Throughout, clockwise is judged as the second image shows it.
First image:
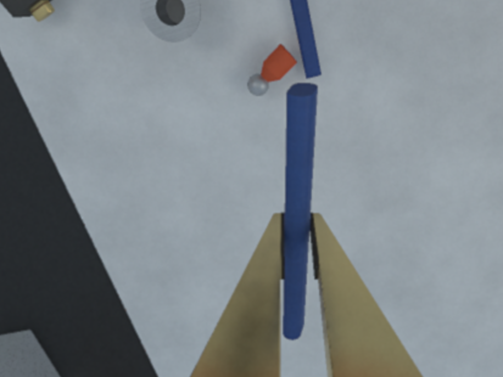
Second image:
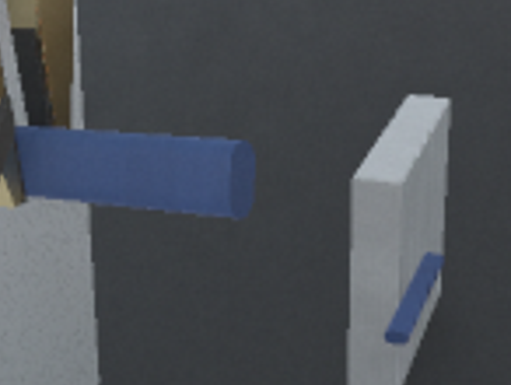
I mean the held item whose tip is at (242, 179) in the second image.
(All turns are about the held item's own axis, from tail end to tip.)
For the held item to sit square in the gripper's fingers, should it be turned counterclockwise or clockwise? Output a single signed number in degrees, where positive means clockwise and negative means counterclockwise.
-15.5
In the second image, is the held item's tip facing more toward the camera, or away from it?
Toward
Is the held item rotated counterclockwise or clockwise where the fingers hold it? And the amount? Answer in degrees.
15.5° clockwise
